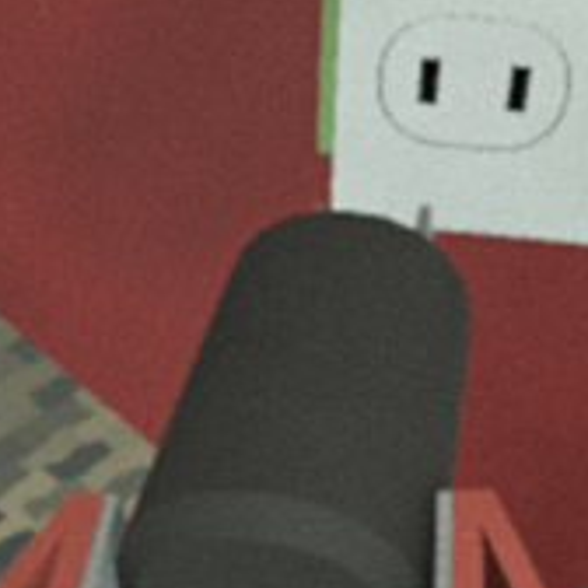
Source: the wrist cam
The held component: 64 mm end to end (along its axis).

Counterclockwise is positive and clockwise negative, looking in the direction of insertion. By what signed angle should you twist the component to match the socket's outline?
-7°

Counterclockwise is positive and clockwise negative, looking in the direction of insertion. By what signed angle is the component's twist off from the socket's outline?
+7°

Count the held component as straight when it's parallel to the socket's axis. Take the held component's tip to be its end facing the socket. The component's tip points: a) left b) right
b

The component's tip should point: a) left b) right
a

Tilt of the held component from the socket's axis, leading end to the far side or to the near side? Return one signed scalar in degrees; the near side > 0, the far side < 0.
-4

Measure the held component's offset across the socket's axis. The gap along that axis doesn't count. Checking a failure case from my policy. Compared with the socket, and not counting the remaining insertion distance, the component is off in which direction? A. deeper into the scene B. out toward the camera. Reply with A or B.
A

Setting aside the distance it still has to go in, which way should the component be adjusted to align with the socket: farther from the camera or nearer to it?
Nearer

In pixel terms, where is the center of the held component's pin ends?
(375, 223)

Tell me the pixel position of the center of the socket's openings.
(473, 85)

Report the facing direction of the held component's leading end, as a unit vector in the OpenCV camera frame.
[0.11, -0.73, 0.68]

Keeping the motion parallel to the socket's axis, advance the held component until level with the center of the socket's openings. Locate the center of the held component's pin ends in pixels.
(388, 101)

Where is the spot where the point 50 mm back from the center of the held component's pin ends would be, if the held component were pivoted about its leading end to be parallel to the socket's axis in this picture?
(344, 544)

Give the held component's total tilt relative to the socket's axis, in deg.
6°
